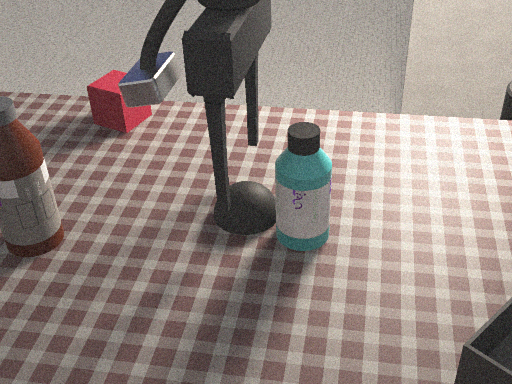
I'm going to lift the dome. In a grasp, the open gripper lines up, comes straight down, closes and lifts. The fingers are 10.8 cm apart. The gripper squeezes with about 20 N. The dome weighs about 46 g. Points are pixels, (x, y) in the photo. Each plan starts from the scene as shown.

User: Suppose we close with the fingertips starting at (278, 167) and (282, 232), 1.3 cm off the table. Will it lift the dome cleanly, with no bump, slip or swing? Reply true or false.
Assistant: false

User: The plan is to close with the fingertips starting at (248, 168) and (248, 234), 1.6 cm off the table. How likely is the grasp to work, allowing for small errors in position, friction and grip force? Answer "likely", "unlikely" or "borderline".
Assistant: borderline
